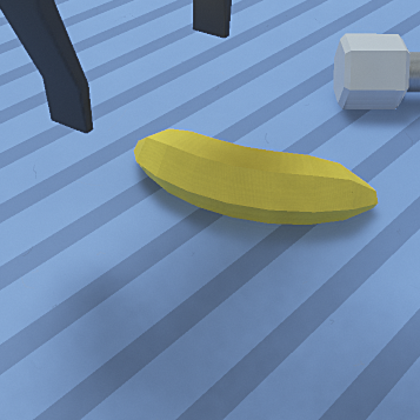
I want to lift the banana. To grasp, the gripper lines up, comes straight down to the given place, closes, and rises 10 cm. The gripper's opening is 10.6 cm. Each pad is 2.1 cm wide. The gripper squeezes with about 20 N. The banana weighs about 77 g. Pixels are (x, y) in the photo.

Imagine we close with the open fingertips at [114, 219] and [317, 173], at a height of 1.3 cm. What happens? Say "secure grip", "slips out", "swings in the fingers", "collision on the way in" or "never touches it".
collision on the way in
